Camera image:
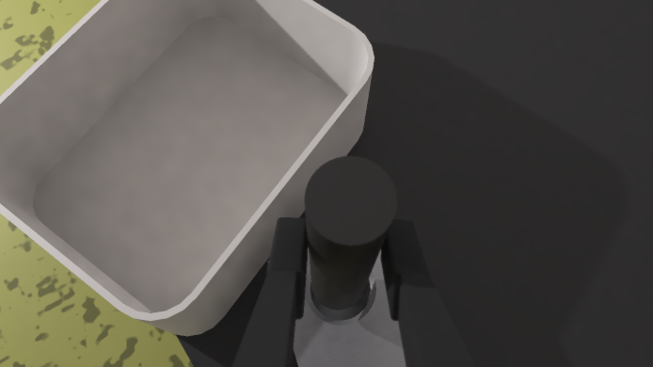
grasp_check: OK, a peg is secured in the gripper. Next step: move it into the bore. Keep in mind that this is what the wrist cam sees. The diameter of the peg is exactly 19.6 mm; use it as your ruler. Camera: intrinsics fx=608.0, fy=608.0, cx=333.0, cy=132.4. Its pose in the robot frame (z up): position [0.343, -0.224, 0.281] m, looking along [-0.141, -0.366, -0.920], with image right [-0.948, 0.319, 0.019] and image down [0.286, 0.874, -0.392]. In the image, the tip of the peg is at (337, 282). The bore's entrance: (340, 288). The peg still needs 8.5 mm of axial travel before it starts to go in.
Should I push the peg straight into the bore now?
Yes. It's lined up and straight, so push it straight in.
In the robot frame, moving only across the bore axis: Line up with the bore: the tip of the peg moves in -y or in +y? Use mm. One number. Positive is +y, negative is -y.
1
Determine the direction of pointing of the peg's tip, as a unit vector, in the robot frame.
[0.00, 0.00, -1.00]
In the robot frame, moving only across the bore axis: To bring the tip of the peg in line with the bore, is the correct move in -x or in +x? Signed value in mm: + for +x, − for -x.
-1
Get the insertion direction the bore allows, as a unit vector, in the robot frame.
[0.00, 0.00, -1.00]
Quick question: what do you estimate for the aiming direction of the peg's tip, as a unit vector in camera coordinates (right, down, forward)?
[-0.02, 0.39, 0.92]
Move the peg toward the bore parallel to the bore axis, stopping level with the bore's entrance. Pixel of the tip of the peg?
(337, 286)
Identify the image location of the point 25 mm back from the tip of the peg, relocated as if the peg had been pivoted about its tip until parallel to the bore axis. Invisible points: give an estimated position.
(339, 270)
